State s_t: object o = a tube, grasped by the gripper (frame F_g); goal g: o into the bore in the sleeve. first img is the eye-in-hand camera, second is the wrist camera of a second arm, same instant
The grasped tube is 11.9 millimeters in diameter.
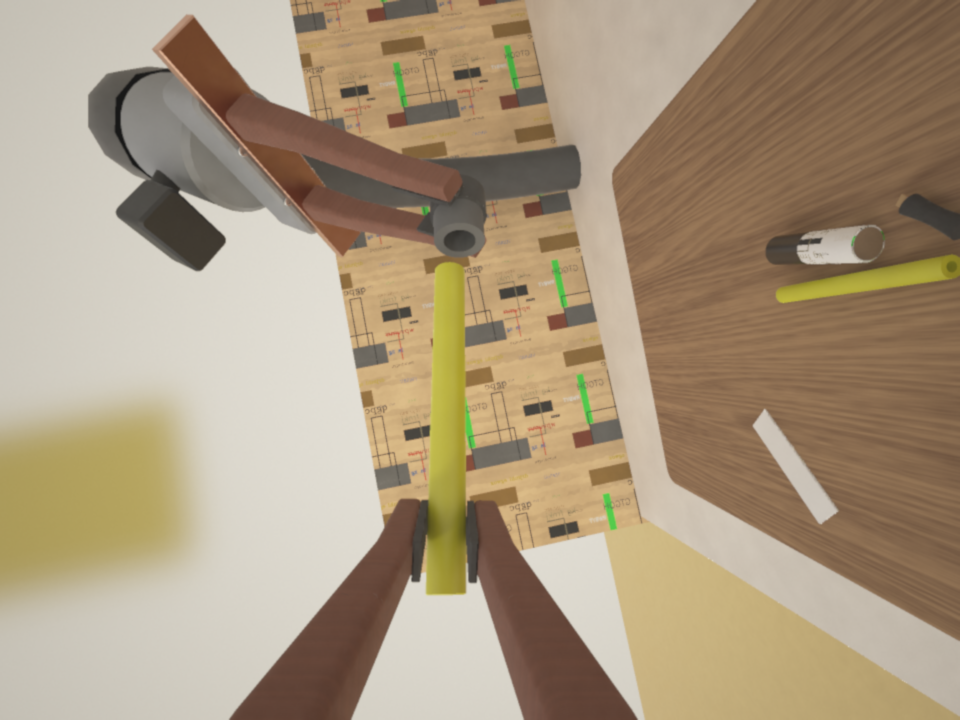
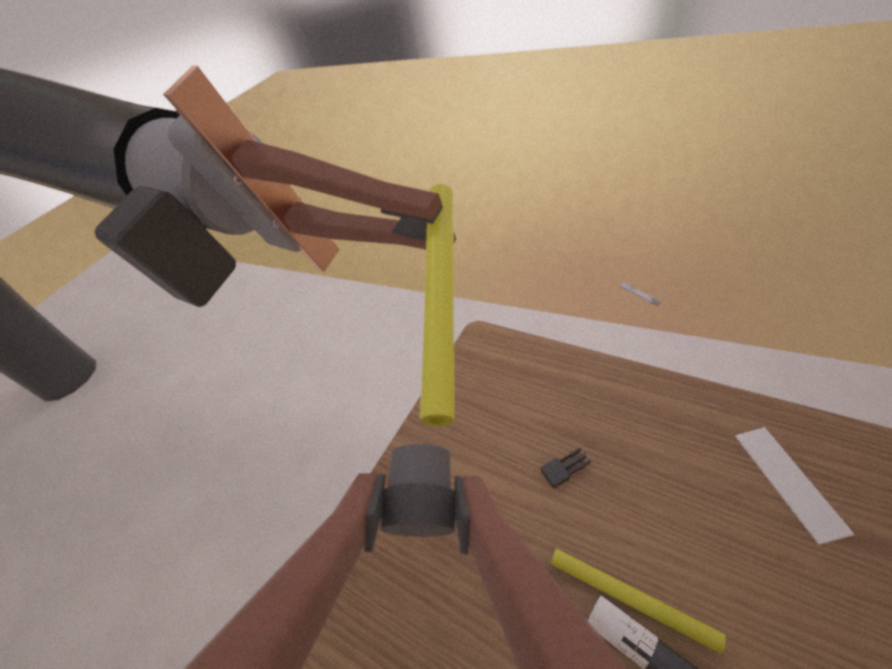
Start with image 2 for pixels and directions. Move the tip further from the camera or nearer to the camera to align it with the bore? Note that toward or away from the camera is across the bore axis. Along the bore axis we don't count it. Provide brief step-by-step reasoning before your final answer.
Image 2: tip at [437, 420], bore at [421, 454]
Image 1: tip at [449, 271], bore at [459, 241]
Let g be the gap along the axis, d the offset away from image 2's camera, and s the offset to the right in image 2
s ≈ 5.2 mm
In image 2 it looks 11.1 mm out along the axis: 0.95 g - 0.31 d + 0.01 s = 11.1
In image 1 it looks -4.5 mm across the axis (right is positive): 0.96 d + 0.27 s = -4.5
Solving: g = 9.6 mm, d = -6.2 mm
Final answer: Further
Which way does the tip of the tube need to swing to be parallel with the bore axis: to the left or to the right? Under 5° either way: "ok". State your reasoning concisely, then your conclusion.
Tip at [437, 420]
50 mm back along its center line: [439, 301]
If it were straight, that would be at [439, 304]
The difference has a component of 0.9 px to the left
At about 2.47 px/mm, that's 0.9 / 2.47 = 0.4 mm
Its back end leans asin(0.4 / 50) = 0° that way
Final answer: ok
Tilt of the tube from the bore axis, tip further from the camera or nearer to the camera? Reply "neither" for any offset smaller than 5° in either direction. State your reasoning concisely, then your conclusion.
Tip at [437, 420]
50 mm back along its center line: [439, 301]
If it were straight, that would be at [439, 304]
The difference has a component of 2.8 px nearer to the camera
At about 1.52 px/mm, that's 2.8 / 1.52 = 1.8 mm
Its back end leans asin(1.8 / 50) = 2° that way, so its tip points further from the camera
Final answer: neither
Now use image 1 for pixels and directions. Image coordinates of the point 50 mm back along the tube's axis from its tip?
[448, 387]
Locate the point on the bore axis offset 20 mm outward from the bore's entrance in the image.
[461, 282]
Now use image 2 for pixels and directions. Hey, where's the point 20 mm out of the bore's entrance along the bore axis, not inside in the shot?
[423, 400]
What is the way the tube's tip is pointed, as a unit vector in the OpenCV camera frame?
[0.00, 0.85, -0.52]
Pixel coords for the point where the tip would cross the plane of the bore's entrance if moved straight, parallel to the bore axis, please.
[436, 448]
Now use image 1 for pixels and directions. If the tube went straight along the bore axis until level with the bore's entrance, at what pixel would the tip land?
[449, 252]
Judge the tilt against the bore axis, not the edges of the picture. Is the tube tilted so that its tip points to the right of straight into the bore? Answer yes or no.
yes
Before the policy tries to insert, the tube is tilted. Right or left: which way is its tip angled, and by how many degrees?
Right, 2 degrees
